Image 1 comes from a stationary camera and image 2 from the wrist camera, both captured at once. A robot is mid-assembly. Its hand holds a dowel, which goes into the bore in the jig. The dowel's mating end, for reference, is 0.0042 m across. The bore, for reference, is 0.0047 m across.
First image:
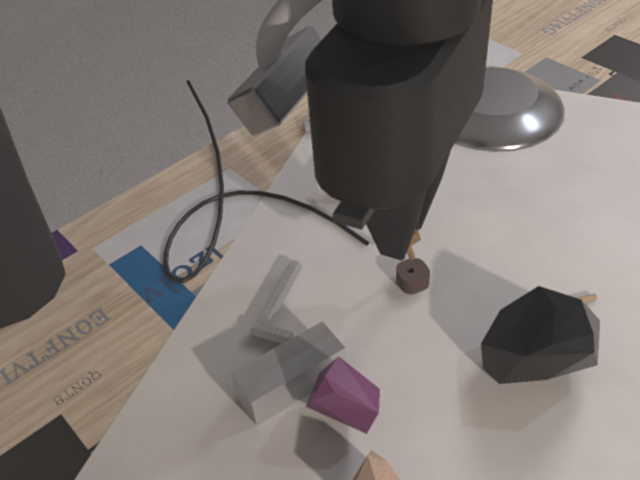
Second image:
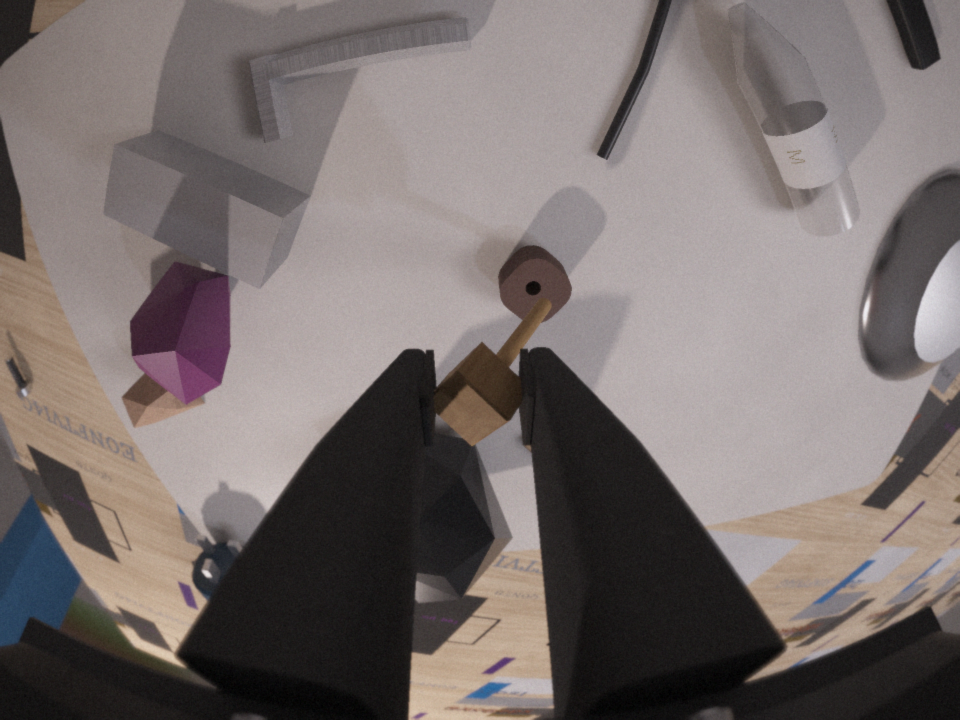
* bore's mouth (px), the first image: (410,270)
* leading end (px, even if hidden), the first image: (411,256)
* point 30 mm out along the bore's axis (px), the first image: (411,236)
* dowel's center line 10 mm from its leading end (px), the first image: (409,251)
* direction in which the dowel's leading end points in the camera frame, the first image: [0.23, 0.33, 0.92]
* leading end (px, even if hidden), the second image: (544,303)
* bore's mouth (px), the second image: (533,288)
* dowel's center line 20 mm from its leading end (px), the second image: (517,340)
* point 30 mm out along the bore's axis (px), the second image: (547,342)
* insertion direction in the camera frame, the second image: [-0.01, -0.57, 0.82]
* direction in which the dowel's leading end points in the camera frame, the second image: [0.44, -0.54, 0.72]
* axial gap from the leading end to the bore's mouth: 10.1 mm
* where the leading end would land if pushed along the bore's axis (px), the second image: (540,287)
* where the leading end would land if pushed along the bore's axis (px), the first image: (411,268)
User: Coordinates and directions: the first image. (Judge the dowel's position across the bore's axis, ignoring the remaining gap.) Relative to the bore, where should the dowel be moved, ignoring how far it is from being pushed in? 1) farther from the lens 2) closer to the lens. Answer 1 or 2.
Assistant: 2
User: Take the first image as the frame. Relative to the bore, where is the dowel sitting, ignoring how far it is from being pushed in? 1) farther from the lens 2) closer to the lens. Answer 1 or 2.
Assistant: 1
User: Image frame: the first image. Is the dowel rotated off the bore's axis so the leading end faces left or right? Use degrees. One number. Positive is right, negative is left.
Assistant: 7
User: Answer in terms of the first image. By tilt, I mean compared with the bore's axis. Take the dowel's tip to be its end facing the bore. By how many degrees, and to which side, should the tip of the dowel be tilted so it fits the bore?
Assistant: 7° to the left
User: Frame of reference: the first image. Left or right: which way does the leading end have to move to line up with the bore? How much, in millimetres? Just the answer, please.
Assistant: 0.6 mm left
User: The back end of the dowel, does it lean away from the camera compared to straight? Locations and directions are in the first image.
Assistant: No
